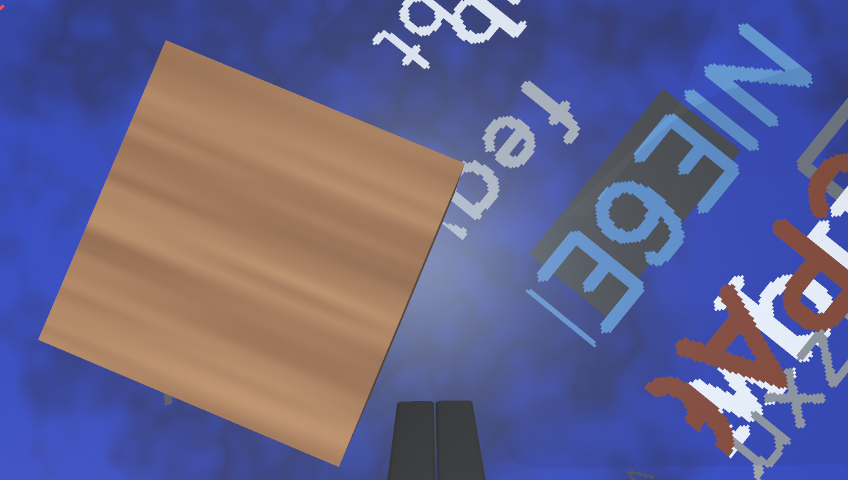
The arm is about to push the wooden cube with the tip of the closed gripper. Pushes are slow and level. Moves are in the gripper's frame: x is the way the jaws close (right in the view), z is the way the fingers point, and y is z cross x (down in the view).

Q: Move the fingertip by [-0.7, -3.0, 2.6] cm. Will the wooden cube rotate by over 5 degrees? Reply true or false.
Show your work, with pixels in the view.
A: The push goes from [435, 428] to [384, 188].
In the view, it goes mostly up.
The center of mass is at [285, 252]. Projected to the push's height, it's at [302, 253].
The push's line passes right of the center of mass.
Pushing up, right of the center of mass, turns it counterclockwise.
Answer: true
